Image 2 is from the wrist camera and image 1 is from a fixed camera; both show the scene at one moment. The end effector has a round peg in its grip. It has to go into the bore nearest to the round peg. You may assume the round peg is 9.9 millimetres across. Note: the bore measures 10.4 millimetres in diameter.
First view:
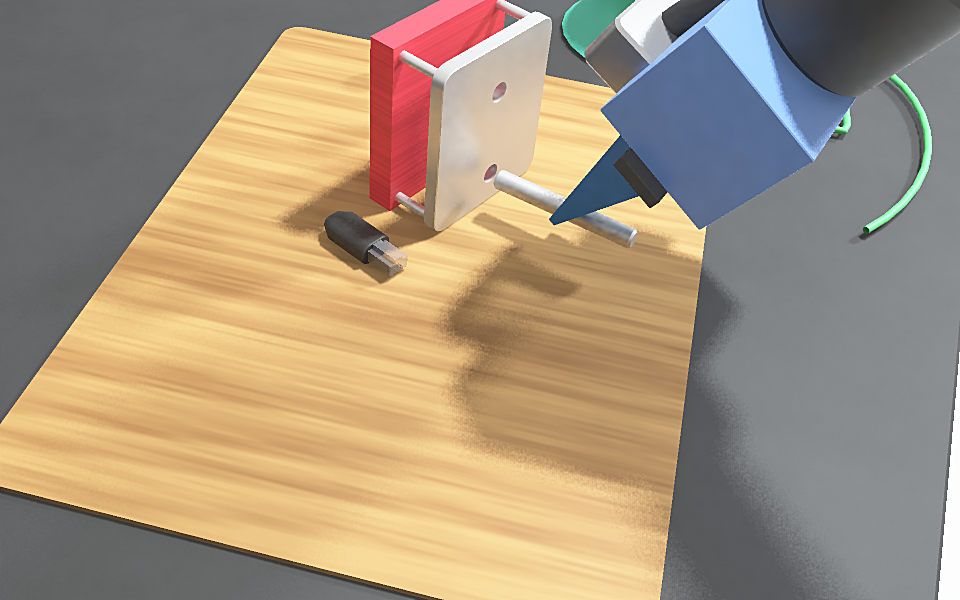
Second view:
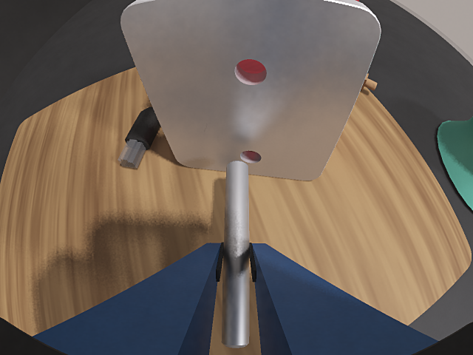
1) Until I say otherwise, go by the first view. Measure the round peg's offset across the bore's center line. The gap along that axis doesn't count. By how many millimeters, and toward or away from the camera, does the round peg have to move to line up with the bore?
7 mm away from the camera.
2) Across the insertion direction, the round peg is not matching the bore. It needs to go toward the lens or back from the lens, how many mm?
Back from the lens, 7 mm.
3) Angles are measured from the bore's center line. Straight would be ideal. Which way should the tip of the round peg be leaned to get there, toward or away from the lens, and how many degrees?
Away from the lens, 6.4°
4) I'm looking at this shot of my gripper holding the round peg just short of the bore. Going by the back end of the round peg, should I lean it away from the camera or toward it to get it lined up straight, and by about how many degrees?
Toward the camera, 6.4°
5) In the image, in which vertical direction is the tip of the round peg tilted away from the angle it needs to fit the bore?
Down
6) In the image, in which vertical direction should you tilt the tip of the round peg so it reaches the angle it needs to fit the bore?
Up
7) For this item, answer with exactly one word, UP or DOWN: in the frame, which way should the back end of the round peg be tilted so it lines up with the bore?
DOWN
